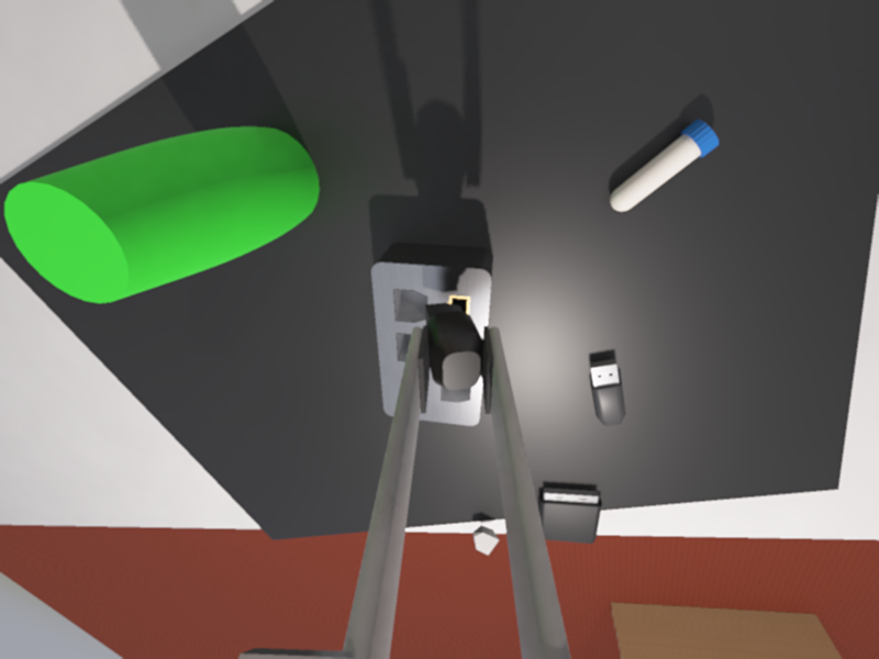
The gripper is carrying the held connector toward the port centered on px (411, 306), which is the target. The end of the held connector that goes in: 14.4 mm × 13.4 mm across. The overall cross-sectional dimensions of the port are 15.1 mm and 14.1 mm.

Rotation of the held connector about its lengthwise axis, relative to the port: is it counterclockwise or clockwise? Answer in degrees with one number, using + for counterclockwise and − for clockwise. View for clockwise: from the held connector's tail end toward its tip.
+2
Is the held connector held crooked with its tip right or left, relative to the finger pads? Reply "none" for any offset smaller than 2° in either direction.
Left
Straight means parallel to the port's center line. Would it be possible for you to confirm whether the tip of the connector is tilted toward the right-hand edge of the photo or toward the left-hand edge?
It is tilted toward the left-hand edge.
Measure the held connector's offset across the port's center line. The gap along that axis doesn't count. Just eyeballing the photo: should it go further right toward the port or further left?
It should go further left.
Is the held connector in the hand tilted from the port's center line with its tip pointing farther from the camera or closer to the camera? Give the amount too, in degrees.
Farther, 7°
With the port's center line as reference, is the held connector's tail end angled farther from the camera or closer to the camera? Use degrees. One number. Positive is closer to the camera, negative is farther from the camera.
+7
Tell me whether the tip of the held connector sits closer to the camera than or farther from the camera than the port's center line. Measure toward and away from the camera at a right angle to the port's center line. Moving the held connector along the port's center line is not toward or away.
Closer
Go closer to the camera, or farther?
Farther.
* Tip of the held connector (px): (442, 319)
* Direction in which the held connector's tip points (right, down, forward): [-0.16, -0.49, 0.86]
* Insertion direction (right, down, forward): [0.15, -0.51, 0.85]
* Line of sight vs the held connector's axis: 30°
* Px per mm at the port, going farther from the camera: 2.0
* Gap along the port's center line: 14.7 mm
